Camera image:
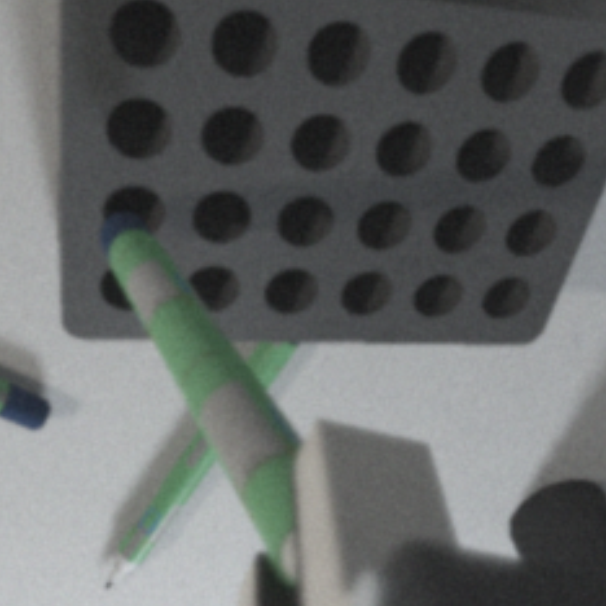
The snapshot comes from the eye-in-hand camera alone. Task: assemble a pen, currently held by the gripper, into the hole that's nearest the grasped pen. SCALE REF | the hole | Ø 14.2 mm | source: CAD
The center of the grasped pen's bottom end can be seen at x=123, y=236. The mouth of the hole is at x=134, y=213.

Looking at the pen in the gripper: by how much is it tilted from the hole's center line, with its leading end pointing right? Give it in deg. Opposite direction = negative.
-8
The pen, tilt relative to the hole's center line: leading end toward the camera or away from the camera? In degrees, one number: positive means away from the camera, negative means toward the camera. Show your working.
Leading end at x=123, y=236
50 mm back along its center line: x=173, y=315
If it were straight, that would be at x=143, y=383
The difference has a component of 56.3 px toward the camera
At about 4.39 px/mm, that's 56.3 / 4.39 = 12.8 mm
Its rear end leans asin(12.8 / 50) = 15° that way, so its leading end points away from the camera
So: +15
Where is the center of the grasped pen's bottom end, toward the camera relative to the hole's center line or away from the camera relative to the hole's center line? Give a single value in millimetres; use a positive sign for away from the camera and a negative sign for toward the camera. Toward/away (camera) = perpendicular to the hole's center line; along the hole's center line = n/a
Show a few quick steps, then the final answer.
Leading end at x=123, y=236, hole at x=134, y=213
Gap along the axis ≈ 10.8 mm
Pushed straight in, it lands at x=120, y=210
Its miss has a component of 3.9 px toward the camera
Scale that way ≈ 3.9 px/mm
Offset = 3.9 / 3.9 = 1.0 mm
So: -1.0
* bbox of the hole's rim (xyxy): [102, 185, 165, 239]
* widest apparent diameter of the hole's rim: 63 px
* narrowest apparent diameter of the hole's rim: 55 px
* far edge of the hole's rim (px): x=137, y=239
